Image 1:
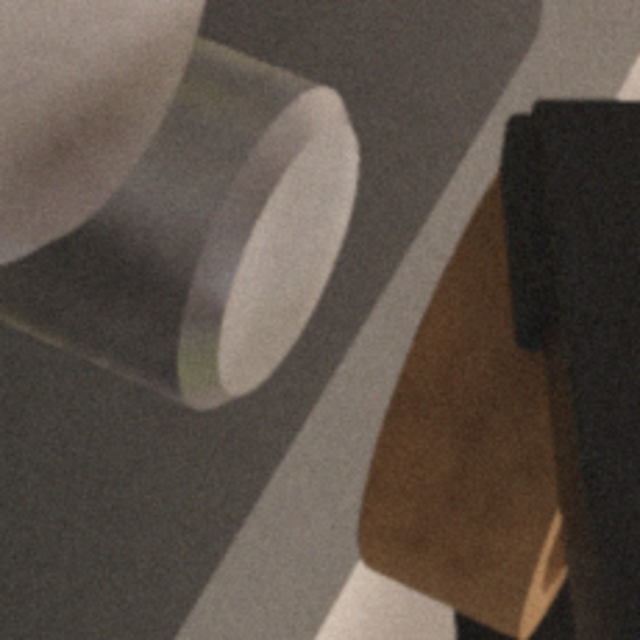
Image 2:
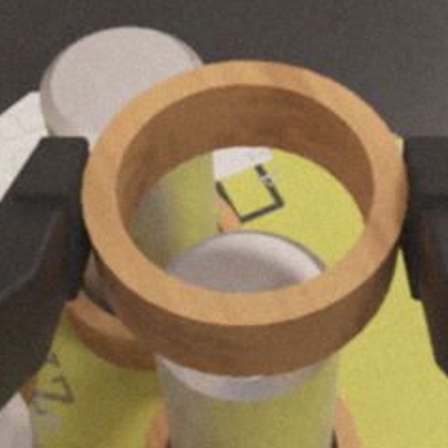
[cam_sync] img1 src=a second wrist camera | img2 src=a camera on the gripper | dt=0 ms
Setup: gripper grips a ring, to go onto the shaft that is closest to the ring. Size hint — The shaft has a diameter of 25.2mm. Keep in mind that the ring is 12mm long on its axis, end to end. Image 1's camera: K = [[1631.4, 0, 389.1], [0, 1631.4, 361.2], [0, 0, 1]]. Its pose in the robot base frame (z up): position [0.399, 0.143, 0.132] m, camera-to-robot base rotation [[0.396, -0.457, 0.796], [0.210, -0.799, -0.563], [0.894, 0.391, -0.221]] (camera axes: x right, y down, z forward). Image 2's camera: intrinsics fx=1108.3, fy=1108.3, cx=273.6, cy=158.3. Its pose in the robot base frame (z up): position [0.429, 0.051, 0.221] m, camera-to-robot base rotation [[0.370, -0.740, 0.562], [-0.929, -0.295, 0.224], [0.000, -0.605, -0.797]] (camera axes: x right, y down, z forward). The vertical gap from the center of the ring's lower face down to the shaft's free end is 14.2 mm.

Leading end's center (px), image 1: (469, 339)
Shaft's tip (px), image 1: (291, 261)
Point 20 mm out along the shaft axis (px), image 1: (543, 369)
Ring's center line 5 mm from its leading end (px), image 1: (533, 367)
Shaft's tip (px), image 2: (246, 303)
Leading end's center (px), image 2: (247, 241)
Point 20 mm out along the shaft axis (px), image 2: (242, 214)
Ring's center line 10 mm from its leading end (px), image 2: (245, 192)
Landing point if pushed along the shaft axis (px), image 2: (249, 302)
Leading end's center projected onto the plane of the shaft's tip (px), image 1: (292, 263)
